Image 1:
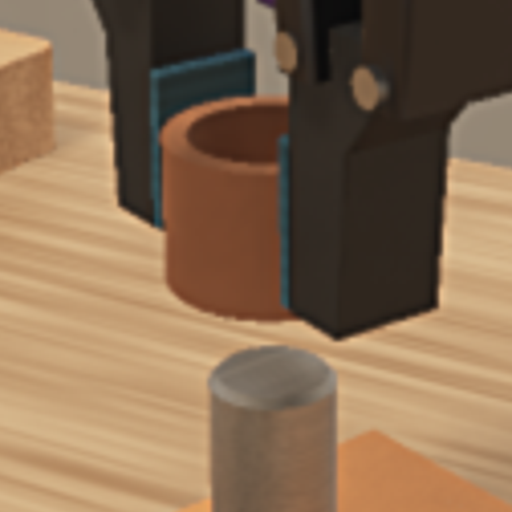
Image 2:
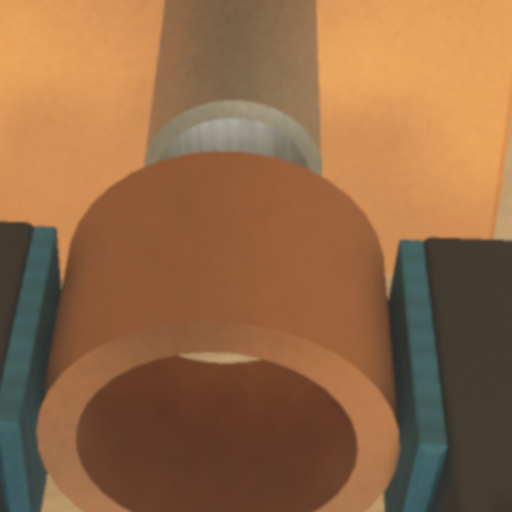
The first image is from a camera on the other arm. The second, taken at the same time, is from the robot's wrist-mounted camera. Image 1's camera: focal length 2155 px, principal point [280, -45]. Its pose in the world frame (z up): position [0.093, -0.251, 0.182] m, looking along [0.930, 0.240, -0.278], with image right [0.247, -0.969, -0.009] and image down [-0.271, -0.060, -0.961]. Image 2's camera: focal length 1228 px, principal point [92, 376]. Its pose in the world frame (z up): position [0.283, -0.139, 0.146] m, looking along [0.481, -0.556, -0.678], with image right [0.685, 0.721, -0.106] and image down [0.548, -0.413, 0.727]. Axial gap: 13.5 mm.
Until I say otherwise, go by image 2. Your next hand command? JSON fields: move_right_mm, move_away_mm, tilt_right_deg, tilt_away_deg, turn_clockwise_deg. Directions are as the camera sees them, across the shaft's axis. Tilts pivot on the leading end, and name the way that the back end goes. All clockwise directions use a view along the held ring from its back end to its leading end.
{"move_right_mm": 0.3, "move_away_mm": 0.2, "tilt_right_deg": 0, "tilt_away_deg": 0, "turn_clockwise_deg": 0}
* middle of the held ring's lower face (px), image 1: [271, 276]
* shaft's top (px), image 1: [272, 370]
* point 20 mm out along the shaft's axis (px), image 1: [271, 228]
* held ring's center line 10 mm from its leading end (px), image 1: [271, 203]
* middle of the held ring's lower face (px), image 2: [223, 277]
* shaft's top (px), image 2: [231, 183]
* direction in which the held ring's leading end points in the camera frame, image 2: [0.11, -0.73, 0.68]
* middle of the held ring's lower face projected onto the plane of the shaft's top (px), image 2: [228, 181]
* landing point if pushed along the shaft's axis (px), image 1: [273, 372]
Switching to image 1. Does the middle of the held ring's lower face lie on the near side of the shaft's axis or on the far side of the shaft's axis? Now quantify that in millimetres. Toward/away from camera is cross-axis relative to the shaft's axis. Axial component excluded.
0 mm
